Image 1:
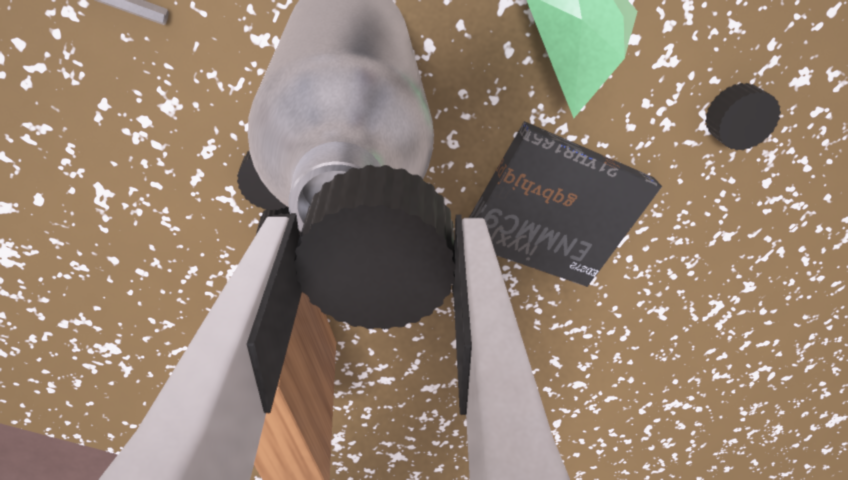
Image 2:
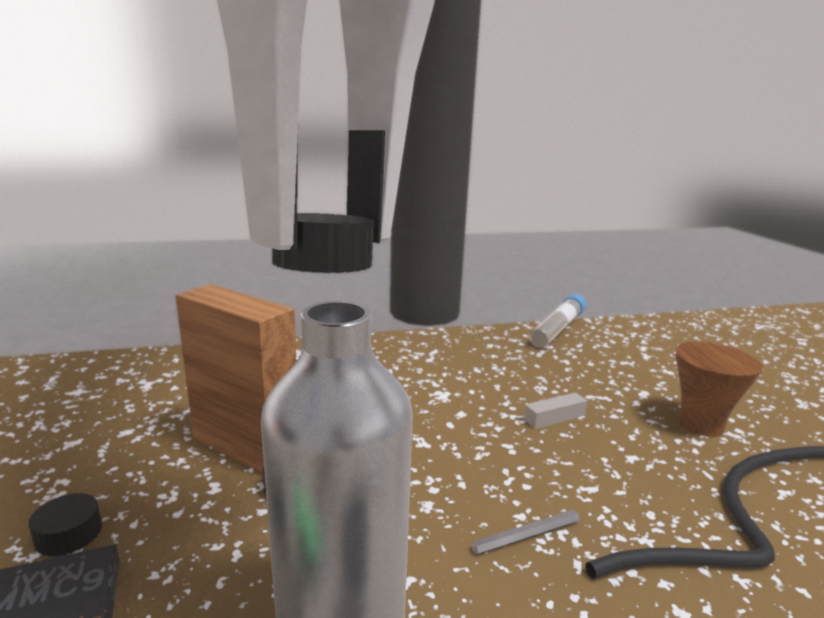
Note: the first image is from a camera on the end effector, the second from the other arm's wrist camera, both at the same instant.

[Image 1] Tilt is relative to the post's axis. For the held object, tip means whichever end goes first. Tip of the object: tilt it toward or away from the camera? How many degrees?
Away, 4°
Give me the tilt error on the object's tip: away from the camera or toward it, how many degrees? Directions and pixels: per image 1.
Toward the camera, 4°
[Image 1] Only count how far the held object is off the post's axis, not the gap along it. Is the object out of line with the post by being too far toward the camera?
Yes
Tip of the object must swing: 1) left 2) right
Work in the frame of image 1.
1
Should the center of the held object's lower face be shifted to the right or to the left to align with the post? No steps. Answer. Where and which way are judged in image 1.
Left
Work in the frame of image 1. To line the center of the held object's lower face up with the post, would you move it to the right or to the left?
Left
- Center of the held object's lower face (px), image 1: (380,229)
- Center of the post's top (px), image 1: (338,207)
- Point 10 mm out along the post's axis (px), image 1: (336,234)
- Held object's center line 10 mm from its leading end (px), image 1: (375,266)
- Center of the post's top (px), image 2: (336,312)
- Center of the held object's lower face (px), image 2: (322,263)
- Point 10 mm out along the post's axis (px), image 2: (335,278)
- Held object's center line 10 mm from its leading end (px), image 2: (323,223)
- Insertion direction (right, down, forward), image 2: [-0.03, 0.93, 0.36]
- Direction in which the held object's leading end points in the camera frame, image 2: [-0.06, 0.97, 0.26]
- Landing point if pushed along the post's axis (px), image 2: (324,324)
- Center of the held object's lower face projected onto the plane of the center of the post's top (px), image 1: (377,183)
